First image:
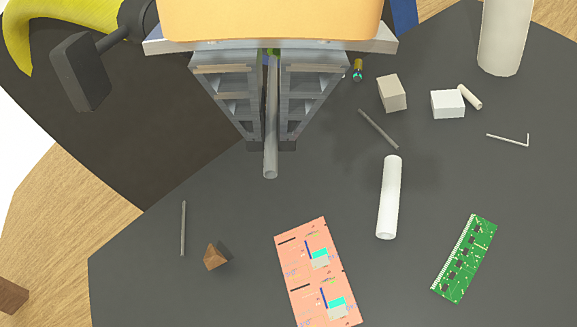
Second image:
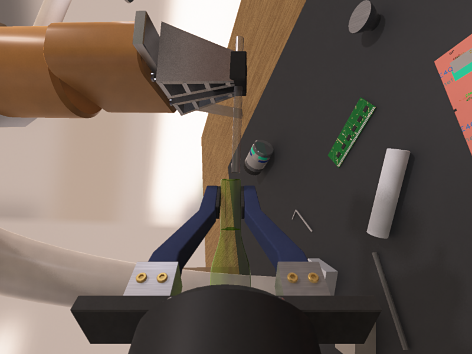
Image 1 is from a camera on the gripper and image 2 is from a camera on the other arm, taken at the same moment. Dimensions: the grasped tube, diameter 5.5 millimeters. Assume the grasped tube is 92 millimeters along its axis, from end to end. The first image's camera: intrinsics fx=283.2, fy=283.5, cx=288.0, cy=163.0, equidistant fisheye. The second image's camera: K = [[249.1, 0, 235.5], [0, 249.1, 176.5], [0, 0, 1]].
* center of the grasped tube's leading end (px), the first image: (273, 58)
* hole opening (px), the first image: (277, 51)
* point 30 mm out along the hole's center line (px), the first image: (275, 74)
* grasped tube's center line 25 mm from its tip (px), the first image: (272, 79)
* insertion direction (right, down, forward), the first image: [0.01, -0.75, 0.67]
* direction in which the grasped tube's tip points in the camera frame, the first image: [-0.03, -0.76, 0.65]
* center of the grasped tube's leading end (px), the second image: (235, 172)
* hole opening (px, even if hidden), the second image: (230, 179)
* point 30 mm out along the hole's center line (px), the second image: (230, 133)
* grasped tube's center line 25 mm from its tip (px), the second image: (236, 134)
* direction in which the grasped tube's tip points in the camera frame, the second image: [-0.03, 0.99, -0.15]
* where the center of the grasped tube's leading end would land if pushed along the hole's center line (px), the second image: (235, 179)
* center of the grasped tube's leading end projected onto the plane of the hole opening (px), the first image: (273, 55)

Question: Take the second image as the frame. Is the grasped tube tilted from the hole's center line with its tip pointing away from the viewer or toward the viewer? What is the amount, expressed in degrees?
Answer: 2° toward

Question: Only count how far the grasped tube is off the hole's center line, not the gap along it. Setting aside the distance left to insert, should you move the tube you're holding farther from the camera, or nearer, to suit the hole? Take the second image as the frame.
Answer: Farther

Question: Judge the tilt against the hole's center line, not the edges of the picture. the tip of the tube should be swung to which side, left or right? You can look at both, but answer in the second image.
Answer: right

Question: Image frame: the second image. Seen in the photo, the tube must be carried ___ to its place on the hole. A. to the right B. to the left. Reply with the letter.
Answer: B

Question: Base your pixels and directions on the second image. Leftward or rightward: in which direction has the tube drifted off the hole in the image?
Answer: Rightward
